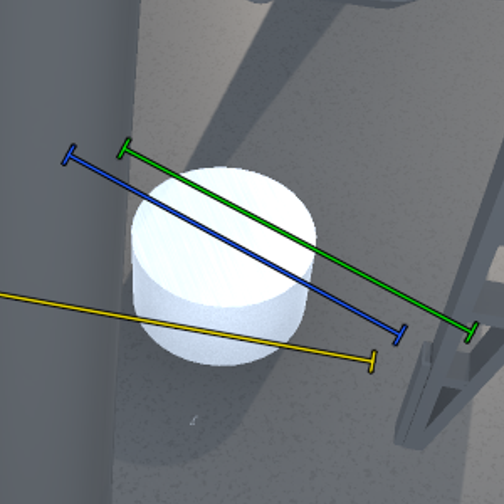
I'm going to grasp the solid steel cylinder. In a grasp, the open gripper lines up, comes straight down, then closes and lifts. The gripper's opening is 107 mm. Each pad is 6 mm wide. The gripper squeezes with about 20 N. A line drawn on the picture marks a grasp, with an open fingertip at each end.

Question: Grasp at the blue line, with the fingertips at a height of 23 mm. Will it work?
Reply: Yes
